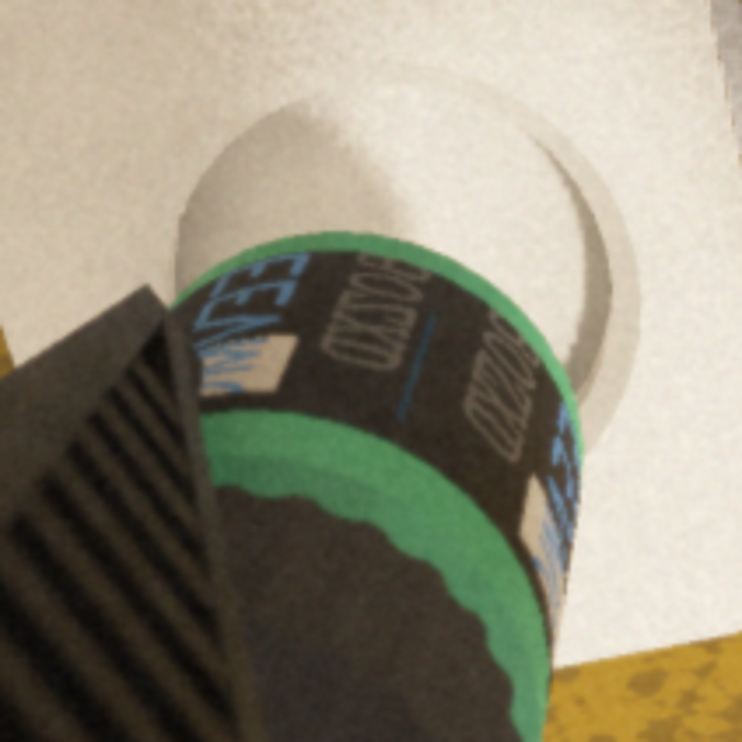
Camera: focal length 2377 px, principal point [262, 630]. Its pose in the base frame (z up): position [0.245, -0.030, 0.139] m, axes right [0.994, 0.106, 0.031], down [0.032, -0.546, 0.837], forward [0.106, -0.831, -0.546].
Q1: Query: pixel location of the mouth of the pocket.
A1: [384, 314]
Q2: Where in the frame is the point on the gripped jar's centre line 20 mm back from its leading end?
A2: [300, 589]
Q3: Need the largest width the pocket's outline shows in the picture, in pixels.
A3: 451
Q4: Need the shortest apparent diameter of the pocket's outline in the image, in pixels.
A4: 423
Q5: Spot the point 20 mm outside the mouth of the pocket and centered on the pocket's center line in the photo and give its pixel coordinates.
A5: [358, 425]
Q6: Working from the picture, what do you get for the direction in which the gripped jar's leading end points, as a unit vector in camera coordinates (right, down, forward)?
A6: [0.18, -0.48, 0.86]
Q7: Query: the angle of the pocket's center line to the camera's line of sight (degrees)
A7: 21
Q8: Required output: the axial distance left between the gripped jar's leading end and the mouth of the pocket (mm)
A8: 22.3
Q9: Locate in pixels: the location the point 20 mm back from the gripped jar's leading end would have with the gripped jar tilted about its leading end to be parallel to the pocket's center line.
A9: [321, 583]
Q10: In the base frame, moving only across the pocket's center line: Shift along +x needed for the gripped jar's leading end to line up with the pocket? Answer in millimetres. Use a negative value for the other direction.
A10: 0.0
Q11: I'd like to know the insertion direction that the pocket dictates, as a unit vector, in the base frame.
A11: [0.20, -0.46, -0.87]
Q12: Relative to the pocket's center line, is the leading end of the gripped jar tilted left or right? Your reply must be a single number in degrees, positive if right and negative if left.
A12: 3
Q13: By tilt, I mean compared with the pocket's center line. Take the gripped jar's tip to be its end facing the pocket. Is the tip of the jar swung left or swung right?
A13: It's swung right.
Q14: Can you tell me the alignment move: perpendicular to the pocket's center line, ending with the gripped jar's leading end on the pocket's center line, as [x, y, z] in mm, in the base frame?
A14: [0.0, 0.0, 0.0]
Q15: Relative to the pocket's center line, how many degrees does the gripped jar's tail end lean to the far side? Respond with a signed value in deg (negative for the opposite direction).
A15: 2
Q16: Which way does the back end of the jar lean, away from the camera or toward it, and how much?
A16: Away from the camera, 2 degrees.
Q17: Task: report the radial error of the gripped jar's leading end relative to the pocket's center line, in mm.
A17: 0.0
